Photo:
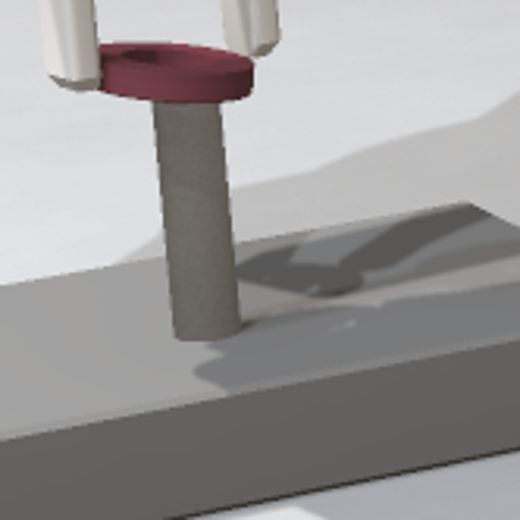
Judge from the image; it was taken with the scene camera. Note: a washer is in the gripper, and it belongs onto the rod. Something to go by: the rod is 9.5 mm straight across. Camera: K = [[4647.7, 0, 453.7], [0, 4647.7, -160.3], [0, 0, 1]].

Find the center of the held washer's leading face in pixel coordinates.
(167, 87)
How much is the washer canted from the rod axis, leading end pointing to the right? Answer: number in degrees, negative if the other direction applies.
-9
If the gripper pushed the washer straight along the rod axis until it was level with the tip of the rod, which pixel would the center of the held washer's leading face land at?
(169, 105)
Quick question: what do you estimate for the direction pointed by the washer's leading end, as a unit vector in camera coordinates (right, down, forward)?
[-0.08, 0.99, 0.12]
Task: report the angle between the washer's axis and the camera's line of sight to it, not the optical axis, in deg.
80°
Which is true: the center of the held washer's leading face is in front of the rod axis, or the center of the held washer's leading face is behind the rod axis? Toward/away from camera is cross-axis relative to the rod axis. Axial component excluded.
In front
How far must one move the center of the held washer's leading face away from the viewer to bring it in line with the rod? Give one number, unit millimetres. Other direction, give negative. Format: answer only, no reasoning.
3.5
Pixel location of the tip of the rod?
(185, 98)
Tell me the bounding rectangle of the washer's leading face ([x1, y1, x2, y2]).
[83, 71, 252, 104]
